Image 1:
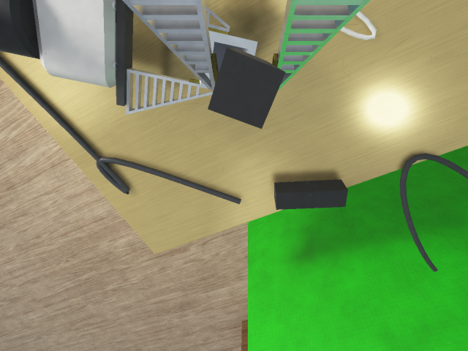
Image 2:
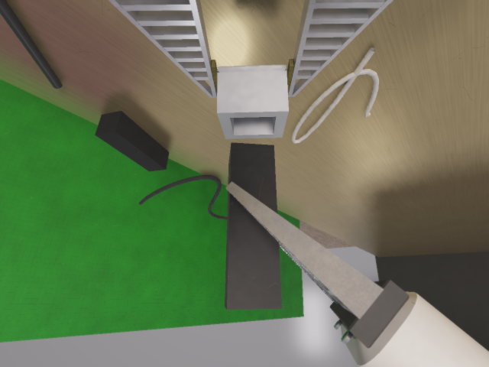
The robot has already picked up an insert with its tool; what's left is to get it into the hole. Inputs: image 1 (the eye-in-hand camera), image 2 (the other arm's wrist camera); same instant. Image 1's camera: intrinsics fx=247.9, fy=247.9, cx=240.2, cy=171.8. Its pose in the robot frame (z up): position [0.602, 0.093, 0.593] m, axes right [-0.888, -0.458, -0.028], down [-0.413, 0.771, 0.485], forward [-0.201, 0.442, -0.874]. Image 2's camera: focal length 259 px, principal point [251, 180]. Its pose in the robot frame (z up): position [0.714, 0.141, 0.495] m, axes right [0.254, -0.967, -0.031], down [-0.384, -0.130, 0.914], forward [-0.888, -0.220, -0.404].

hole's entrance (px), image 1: [228, 63]
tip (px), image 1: [243, 72]
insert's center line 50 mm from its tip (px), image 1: [244, 82]
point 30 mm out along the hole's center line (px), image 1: [236, 69]
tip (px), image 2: [250, 154]
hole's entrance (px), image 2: [253, 126]
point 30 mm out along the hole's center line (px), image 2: [254, 183]
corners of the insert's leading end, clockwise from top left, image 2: [231, 142], [274, 145], [266, 164], [228, 162]
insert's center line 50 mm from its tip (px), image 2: [250, 248]
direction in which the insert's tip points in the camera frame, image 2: [-0.01, -0.92, 0.39]
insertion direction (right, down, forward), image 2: [-0.02, -0.98, 0.21]
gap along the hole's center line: 12.1 mm
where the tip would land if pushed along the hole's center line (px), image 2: [249, 133]
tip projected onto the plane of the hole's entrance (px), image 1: [240, 69]
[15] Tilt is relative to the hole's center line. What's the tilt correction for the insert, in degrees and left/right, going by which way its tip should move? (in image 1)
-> 11° left
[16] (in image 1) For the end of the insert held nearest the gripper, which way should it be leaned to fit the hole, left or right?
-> right
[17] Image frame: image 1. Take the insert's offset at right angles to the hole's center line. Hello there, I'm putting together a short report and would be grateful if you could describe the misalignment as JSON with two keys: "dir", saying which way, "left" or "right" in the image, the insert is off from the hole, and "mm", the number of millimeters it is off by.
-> {"dir": "right", "mm": 7.8}
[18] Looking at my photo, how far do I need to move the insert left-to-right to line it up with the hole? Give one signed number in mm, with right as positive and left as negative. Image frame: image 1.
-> -7.8 mm
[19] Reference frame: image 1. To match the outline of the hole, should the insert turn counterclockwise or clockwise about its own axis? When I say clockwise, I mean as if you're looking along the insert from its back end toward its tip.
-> counterclockwise
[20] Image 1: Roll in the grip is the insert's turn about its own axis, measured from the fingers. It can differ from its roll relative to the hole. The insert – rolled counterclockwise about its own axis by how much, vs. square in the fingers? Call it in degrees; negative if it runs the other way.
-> -20
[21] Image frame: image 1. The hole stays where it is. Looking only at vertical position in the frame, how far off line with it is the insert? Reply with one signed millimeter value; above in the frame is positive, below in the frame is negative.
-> -3.8 mm
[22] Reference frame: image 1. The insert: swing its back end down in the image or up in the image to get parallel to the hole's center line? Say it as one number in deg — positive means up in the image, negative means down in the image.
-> -2
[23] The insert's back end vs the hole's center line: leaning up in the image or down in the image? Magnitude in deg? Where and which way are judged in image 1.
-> up, 2°
